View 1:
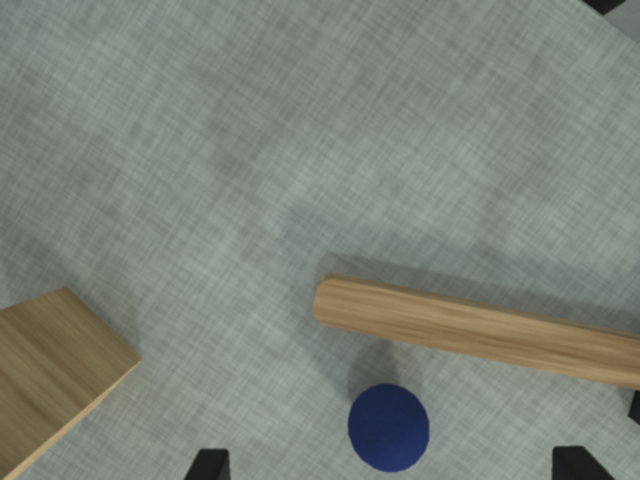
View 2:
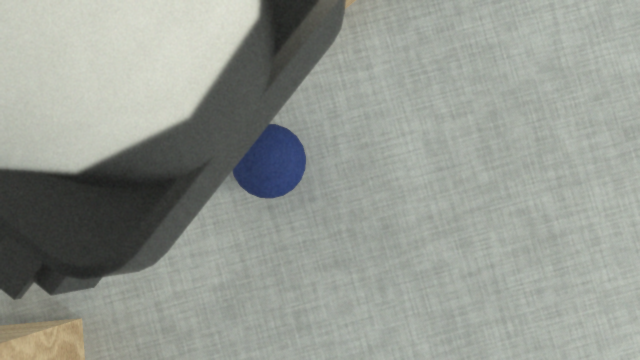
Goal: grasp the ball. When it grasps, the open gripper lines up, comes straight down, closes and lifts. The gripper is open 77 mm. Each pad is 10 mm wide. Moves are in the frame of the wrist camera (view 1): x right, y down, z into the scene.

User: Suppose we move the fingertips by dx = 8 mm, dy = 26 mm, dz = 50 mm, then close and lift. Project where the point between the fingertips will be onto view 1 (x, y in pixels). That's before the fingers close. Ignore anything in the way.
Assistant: (389, 469)

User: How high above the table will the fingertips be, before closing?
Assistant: 21 mm

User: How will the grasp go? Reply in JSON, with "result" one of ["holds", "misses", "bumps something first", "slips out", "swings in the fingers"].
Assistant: {"result": "slips out"}

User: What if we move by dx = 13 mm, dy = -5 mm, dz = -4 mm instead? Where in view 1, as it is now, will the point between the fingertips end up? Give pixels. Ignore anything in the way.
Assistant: (446, 459)

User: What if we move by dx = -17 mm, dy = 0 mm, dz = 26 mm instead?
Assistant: (318, 425)
